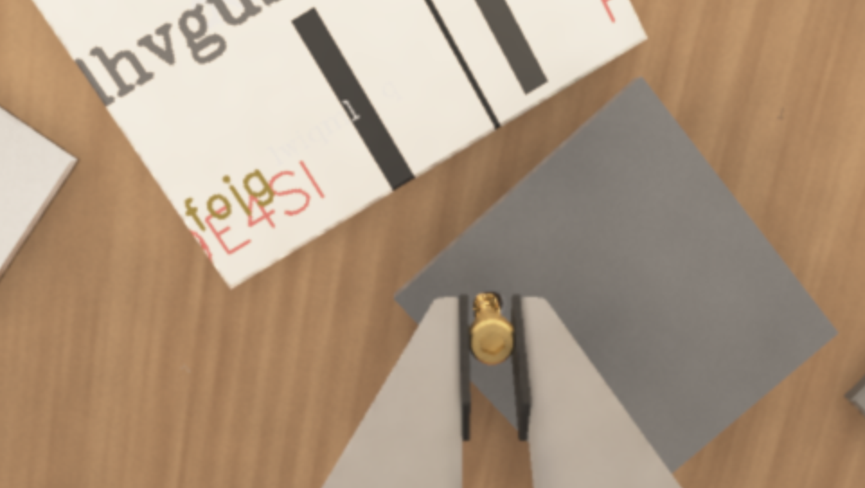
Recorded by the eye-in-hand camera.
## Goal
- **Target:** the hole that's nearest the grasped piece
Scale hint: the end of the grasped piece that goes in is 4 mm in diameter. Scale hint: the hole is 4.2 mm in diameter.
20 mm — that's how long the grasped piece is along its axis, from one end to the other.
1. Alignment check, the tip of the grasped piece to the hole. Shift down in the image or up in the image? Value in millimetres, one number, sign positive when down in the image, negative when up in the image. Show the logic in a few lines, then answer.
Tip at [485, 304], hole at [491, 304]
Gap along the axis ≈ 8.7 mm
Pushed straight in, it lands at [479, 294]
Its miss has a component of 10.3 px up in the image
Scale that way ≈ 5.81 px/mm
Offset = 10.3 / 5.81 = 1.8 mm
Answer: 1.8
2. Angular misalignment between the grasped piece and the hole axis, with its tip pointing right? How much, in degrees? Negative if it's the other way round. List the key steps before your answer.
Tip at [485, 304]
10 mm back along its center line: [488, 322]
If it were straight, that would be at [493, 319]
The difference has a component of 5.3 px left
At about 6.9 px/mm, that's 5.3 / 6.9 = 0.8 mm
Its back end leans asin(0.8 / 10) = 5° that way, so its tip points right
Answer: 5
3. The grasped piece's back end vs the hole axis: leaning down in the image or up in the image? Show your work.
Tip at [485, 304]
10 mm back along its center line: [488, 322]
If it were straight, that would be at [493, 319]
The difference has a component of 2.9 px down in the image
At about 6.77 px/mm, that's 2.9 / 6.77 = 0.4 mm
Its back end leans asin(0.4 / 10) = 2° that way, so its tip points up in the image
Answer: down
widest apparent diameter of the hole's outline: 25 px
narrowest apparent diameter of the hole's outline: 24 px
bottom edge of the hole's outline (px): [491, 316]
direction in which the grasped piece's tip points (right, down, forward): [-0.02, -0.26, 0.97]
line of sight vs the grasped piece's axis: 15°
